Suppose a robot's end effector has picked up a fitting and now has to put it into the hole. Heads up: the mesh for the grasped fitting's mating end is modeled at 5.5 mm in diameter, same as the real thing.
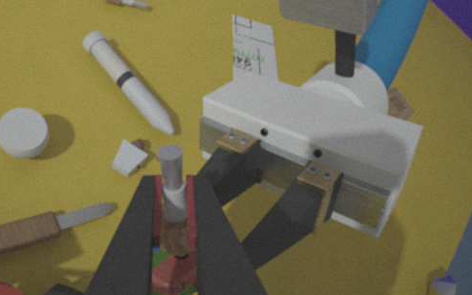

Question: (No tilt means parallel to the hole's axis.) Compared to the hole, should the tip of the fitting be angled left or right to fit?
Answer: Left.
